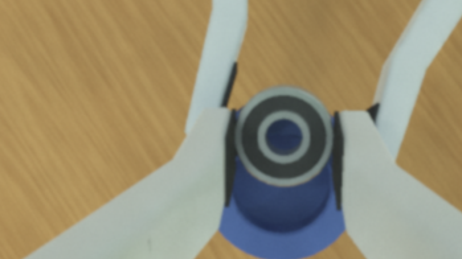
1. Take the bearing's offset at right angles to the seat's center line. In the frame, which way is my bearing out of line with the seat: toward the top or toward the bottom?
top
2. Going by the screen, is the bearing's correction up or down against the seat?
The correction is down on the screen.
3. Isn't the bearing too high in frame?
Yes
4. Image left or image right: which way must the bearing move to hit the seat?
Image left
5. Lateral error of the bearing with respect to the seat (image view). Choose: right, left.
Right
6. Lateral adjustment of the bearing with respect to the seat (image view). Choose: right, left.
Left
